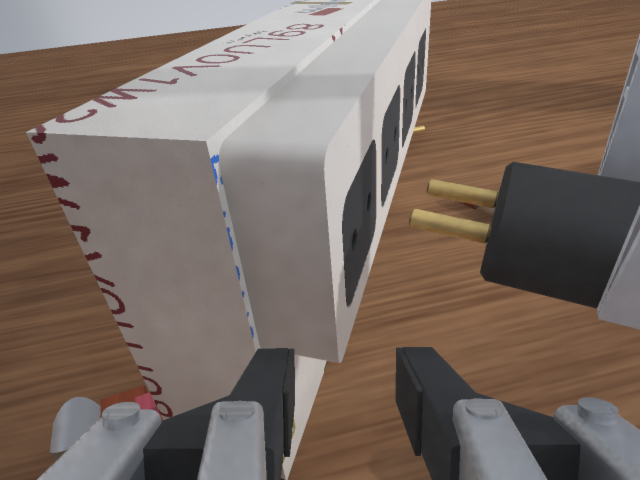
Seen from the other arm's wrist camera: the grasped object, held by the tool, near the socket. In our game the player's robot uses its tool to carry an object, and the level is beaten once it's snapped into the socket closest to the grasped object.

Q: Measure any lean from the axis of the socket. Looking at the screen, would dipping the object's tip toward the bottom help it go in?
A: Yes
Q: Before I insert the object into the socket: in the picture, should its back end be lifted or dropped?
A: Lifted
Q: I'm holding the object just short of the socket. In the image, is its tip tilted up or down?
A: Up
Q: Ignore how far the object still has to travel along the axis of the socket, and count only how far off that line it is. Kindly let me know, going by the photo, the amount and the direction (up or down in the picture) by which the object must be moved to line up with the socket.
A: Down, 6.2 mm
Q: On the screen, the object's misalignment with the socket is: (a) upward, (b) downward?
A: (a) upward
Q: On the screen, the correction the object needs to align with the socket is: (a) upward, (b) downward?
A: (b) downward
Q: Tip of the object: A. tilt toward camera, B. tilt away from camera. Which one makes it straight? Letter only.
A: A
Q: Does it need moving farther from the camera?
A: Yes.
